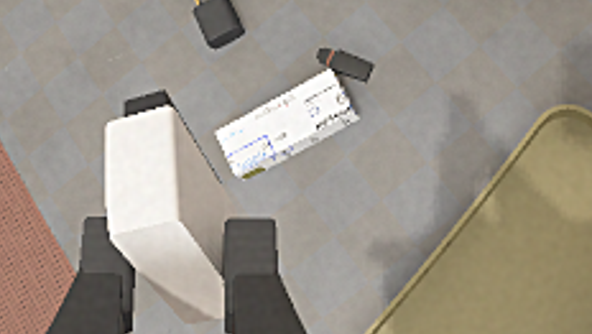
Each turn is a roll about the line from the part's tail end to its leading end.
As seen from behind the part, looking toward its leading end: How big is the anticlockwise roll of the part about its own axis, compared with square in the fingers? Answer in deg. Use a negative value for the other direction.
20
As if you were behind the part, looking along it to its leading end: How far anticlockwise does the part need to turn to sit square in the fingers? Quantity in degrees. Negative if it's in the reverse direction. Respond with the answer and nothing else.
-20
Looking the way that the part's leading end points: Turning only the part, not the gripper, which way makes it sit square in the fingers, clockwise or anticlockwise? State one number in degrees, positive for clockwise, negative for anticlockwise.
20
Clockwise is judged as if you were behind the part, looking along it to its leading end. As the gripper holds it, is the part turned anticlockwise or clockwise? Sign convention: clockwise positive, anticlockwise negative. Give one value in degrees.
-20
